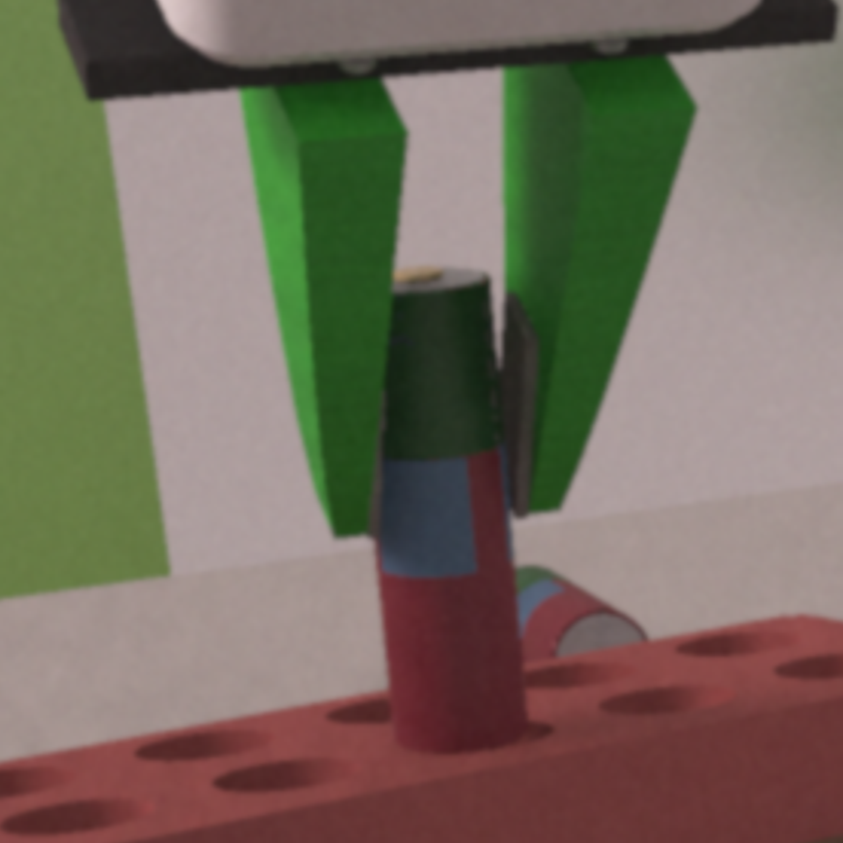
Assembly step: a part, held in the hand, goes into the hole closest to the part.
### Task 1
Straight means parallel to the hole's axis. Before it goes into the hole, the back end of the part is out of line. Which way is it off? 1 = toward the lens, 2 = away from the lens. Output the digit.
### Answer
1
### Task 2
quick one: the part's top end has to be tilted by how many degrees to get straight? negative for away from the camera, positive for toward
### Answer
-6°
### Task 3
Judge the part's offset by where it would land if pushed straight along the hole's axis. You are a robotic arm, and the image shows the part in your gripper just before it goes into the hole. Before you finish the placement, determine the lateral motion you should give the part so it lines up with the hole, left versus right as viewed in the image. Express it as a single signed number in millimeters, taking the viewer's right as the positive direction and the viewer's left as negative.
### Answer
+3 mm
